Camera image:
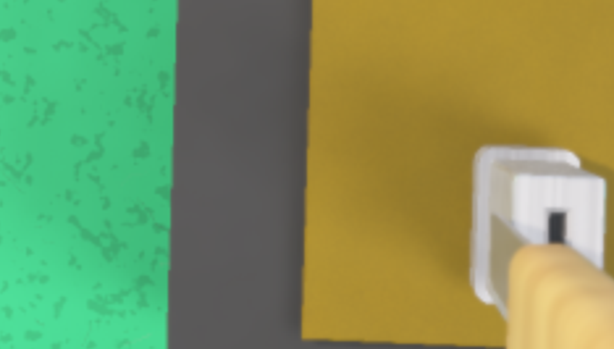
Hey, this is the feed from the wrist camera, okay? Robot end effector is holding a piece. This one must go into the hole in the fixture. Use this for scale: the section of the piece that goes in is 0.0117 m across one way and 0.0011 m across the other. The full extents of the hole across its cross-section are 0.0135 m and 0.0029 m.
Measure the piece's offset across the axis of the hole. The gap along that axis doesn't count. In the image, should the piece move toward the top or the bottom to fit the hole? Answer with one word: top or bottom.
bottom
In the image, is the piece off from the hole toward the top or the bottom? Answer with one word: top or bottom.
top
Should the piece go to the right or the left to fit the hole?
It should go to the right.
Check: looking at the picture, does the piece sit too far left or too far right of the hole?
Too far left
